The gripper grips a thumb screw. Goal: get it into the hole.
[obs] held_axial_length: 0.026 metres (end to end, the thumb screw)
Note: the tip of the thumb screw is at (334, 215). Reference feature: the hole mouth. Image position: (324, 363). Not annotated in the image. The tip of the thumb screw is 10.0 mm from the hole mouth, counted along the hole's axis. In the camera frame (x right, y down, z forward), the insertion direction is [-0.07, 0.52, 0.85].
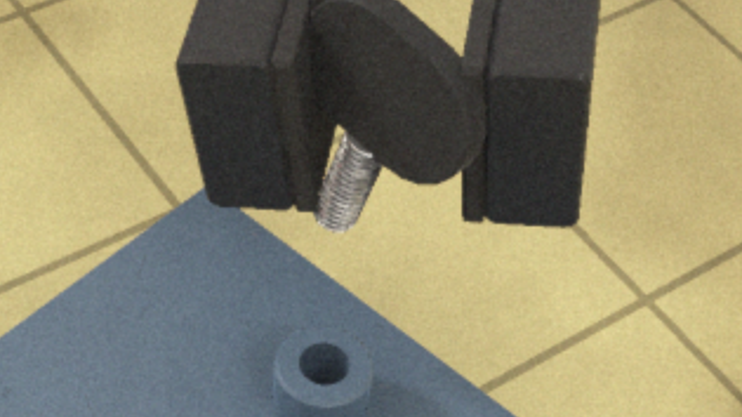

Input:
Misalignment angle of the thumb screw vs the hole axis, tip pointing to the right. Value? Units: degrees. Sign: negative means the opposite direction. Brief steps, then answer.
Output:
Tip at (334, 215)
20 mm back along its center line: (394, 80)
If it were straight, that would be at (352, 69)
The difference has a component of 43.1 px to the right
At about 10.72 px/mm, that's 43.1 / 10.72 = 4.0 mm
Its rear end leans asin(4.0 / 20) = 12° that way, so its tip points to the left
=> -12

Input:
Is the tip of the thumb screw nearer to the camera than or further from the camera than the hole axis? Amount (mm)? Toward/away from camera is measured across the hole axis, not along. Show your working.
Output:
Tip at (334, 215), hole at (324, 363)
Gap along the axis ≈ 10.0 mm
Pushed straight in, it lands at (326, 275)
Its miss has a component of 88.1 px further from the camera
Scale that way ≈ 7.21 px/mm
Offset = 88.1 / 7.21 = 12.2 mm
=> 12.2 mm further

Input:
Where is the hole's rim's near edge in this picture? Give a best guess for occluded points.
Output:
(321, 384)

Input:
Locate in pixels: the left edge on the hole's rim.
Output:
(298, 360)

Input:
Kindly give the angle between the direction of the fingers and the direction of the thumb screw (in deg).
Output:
90

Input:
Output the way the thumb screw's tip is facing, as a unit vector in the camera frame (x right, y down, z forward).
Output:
[-0.27, 0.47, 0.84]
